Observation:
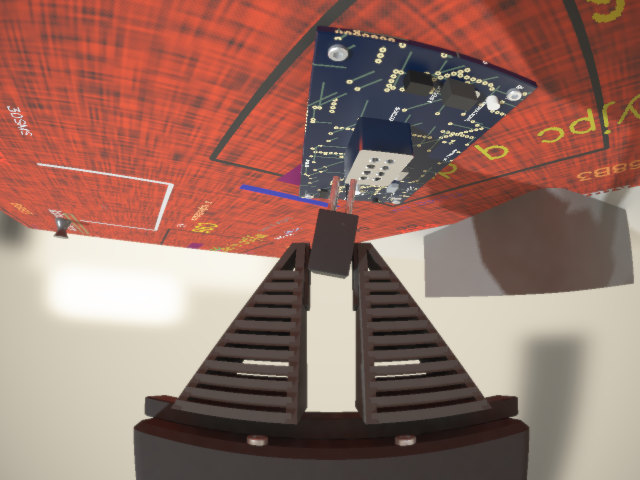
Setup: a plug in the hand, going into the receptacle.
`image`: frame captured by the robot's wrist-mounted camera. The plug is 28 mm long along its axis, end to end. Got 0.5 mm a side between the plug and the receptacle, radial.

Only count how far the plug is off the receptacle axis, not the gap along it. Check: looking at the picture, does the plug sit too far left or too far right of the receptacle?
Too far left
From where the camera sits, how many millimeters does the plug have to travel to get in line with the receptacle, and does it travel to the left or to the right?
10.5 mm, to the right
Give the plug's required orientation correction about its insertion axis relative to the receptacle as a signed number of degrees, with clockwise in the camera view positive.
7.9°
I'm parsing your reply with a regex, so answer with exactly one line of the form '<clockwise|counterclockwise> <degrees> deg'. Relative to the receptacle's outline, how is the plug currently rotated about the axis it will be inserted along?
counterclockwise 7.9 deg
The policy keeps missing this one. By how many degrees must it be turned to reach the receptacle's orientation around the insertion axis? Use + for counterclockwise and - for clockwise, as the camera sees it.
-7.9°
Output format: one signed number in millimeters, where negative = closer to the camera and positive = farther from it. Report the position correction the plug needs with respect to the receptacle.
5.0
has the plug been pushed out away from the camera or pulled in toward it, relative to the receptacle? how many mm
pulled in toward the camera, 5.0 mm
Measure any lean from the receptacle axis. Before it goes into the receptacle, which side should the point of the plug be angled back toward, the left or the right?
It should be angled back toward the left.
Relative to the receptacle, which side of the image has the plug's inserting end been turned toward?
Right
